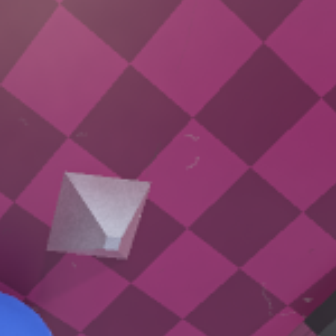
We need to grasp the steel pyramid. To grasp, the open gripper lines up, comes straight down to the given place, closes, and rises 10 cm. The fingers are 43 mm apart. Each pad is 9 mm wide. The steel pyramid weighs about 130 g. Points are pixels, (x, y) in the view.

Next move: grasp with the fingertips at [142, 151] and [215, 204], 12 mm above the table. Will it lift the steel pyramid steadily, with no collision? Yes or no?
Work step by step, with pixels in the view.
Way in: clear.
Between the pads: nothing. They close 15 mm to the side of it.
Answer: No
